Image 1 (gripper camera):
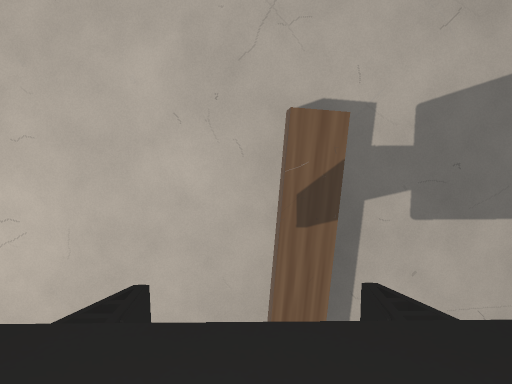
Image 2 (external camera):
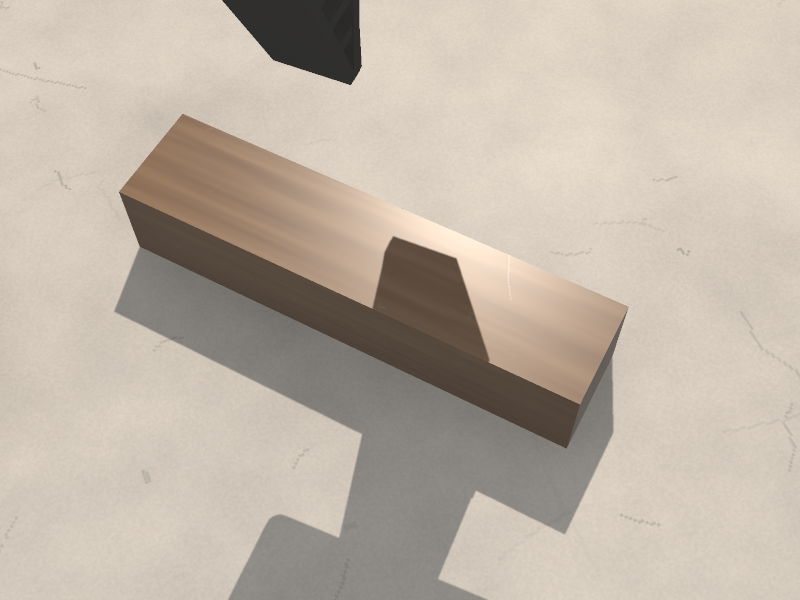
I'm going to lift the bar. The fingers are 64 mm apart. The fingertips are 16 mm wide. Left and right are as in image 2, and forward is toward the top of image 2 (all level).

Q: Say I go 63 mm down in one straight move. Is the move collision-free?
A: Yes.
